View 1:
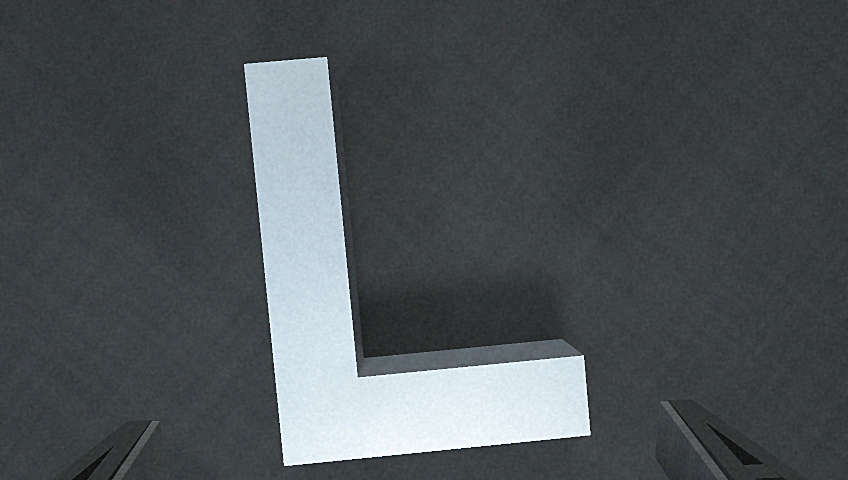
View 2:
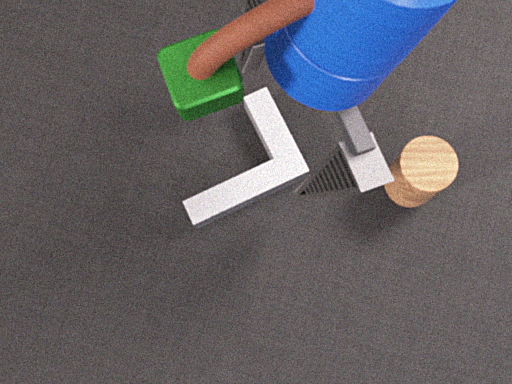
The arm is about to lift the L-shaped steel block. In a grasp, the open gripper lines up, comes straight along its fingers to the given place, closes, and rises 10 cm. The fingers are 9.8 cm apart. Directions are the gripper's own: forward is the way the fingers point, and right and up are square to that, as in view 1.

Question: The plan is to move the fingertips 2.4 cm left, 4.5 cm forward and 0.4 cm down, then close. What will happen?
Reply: A finger hits the L-shaped steel block on the way in.

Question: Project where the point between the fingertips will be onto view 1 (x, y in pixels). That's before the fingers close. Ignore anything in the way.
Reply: (319, 357)

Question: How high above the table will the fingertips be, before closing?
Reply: 0.7 cm

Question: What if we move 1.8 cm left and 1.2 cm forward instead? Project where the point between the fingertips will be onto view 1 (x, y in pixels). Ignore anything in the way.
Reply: (327, 410)

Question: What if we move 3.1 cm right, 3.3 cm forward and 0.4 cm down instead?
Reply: (532, 371)

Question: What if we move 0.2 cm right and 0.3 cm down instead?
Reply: (422, 452)

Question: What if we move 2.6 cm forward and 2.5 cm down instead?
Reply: (415, 464)

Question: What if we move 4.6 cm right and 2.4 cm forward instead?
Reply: (604, 371)

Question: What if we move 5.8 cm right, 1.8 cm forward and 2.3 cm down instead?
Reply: (657, 466)
